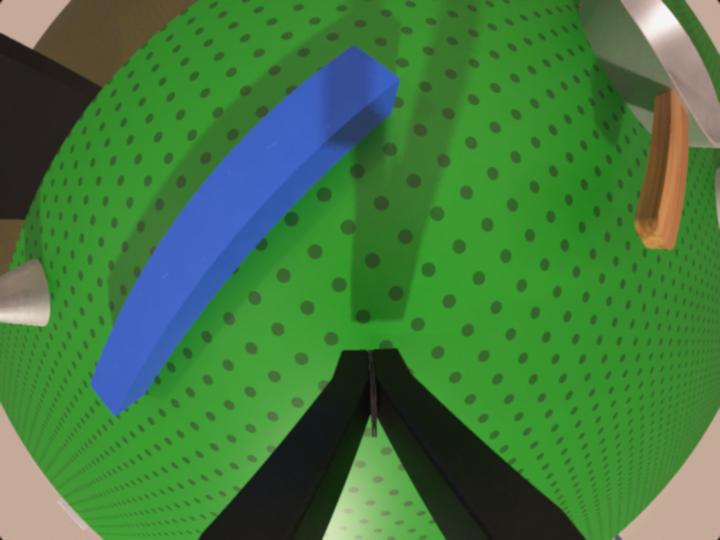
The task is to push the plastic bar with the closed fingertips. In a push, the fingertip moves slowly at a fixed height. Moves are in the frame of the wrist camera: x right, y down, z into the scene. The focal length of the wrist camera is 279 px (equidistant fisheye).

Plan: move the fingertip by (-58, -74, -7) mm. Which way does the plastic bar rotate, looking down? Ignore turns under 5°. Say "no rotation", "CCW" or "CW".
CCW
